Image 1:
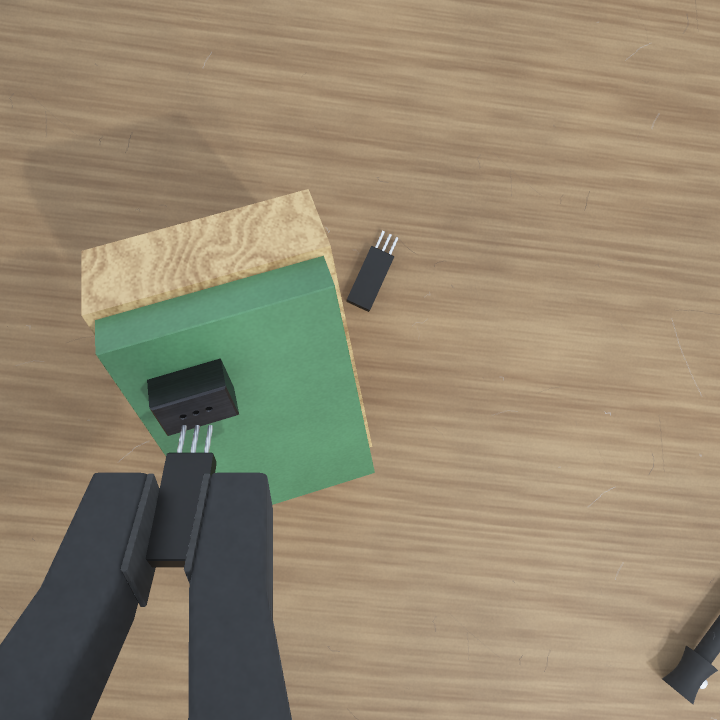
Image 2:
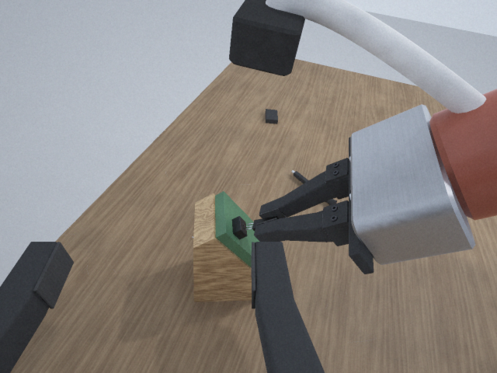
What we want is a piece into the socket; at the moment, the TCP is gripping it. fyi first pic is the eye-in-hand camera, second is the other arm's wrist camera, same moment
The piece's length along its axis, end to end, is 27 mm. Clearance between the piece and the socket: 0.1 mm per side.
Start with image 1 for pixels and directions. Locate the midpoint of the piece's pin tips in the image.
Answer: (197, 426)
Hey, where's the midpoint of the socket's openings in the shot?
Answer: (196, 413)
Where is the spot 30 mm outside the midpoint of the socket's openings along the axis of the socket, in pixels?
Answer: (216, 555)
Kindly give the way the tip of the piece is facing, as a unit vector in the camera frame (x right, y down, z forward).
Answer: [0.00, -0.80, 0.59]
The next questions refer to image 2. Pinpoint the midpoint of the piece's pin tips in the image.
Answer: (246, 226)
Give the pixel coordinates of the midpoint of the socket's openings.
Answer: (243, 225)
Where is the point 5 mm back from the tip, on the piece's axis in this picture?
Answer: (252, 225)
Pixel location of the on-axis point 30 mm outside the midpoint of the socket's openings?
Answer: (276, 210)
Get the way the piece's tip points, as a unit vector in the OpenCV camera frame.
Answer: [-0.86, 0.20, 0.47]
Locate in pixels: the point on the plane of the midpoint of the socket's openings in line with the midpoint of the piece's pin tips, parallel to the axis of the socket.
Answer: (245, 227)
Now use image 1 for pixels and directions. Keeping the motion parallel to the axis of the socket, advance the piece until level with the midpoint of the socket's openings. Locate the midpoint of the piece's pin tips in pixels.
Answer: (196, 420)
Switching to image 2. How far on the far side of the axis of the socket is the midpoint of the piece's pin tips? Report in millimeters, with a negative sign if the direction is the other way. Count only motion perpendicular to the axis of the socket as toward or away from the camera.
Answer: 1.1
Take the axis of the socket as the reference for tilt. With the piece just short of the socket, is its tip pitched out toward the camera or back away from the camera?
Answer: Back away from the camera
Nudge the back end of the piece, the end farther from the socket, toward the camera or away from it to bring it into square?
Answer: Away from it
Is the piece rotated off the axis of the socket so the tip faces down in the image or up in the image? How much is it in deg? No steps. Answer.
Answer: 13 deg up
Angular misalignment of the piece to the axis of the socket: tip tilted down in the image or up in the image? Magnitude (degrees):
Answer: 13 deg up
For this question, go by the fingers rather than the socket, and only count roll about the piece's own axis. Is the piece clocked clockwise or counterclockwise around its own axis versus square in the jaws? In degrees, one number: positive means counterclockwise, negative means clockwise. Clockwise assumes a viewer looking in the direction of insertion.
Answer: 0
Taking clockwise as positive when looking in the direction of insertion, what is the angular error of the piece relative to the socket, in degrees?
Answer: 7°
